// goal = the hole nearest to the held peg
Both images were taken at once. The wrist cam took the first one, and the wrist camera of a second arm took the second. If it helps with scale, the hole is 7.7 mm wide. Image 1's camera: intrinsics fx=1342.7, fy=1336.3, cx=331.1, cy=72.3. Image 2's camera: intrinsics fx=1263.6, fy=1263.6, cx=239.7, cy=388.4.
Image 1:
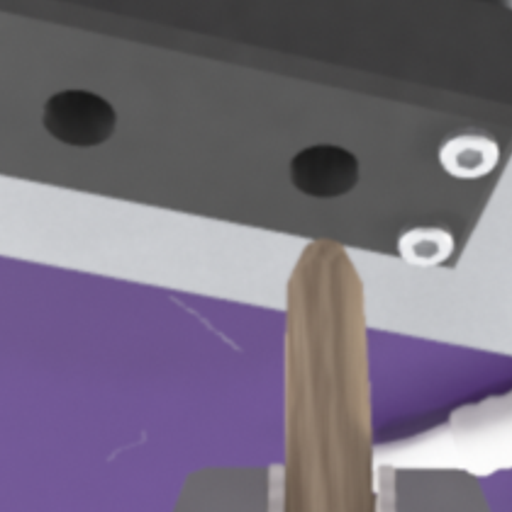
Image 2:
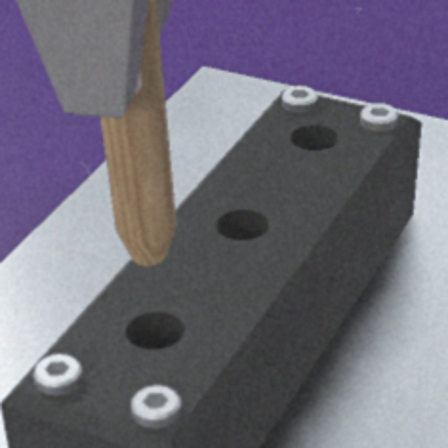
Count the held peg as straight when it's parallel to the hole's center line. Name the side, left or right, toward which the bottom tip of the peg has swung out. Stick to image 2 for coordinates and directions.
right
